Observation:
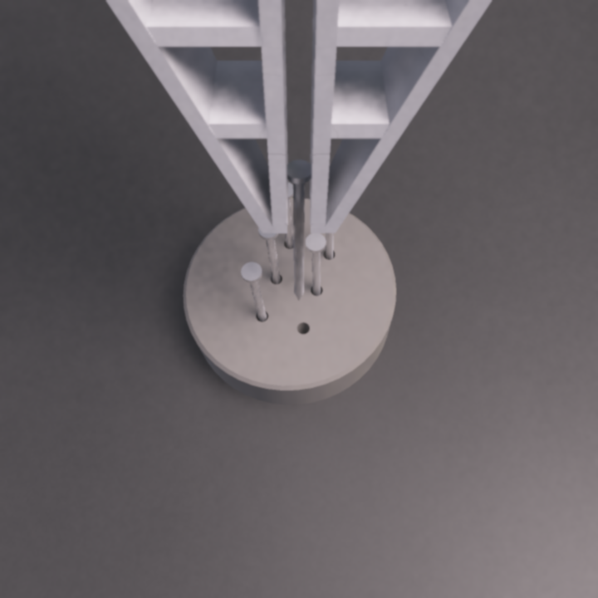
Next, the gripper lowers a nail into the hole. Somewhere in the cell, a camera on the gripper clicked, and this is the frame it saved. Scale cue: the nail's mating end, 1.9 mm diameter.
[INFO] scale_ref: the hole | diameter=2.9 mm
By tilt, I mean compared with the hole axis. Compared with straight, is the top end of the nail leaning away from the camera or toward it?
Away
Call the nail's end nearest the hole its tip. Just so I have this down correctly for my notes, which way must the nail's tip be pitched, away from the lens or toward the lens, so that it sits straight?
Away
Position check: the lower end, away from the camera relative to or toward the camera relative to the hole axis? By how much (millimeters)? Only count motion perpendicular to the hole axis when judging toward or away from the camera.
toward, 1.9 mm
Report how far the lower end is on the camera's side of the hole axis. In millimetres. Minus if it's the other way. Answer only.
1.9
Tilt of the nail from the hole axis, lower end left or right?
left
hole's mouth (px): (303, 328)
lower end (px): (298, 300)
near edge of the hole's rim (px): (303, 334)
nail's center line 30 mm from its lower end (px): (298, 190)
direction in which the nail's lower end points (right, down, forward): [0.00, 0.57, 0.82]
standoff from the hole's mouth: 19.7 mm
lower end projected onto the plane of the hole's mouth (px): (302, 336)
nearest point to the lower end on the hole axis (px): (300, 291)
